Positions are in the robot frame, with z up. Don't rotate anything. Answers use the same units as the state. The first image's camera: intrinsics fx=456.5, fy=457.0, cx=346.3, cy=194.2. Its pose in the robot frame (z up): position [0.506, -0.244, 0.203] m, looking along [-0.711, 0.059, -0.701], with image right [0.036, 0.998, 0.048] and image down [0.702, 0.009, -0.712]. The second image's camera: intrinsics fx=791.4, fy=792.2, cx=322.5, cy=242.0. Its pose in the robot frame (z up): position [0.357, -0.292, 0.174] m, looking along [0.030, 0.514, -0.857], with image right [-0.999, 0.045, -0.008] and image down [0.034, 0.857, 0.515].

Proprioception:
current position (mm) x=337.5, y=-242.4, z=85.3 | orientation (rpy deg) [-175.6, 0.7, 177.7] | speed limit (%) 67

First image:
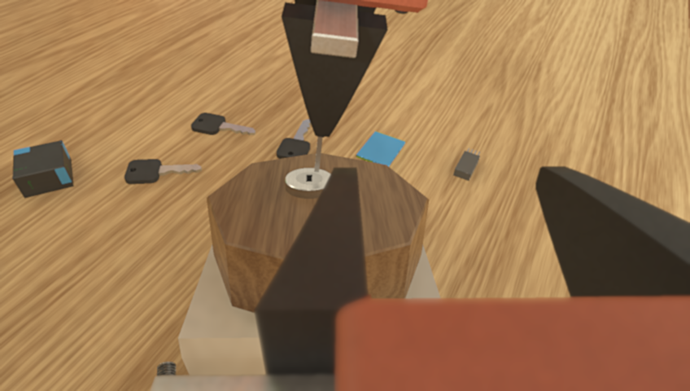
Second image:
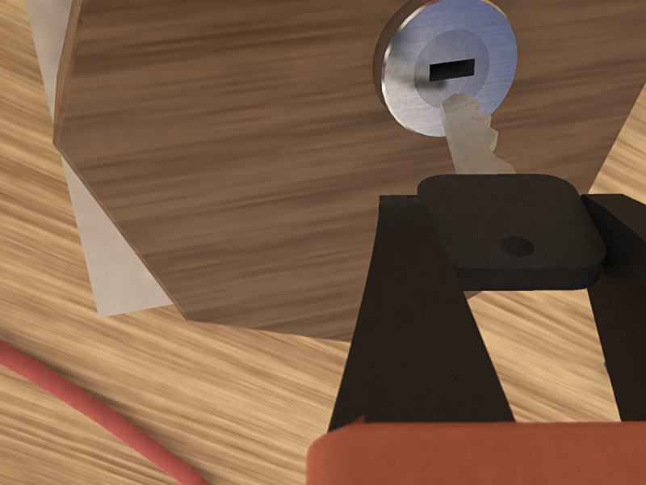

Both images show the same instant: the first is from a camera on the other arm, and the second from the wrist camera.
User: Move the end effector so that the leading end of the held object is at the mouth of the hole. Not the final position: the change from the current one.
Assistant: x=1.0, y=-3.6, z=-4.1
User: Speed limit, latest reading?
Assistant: 67%
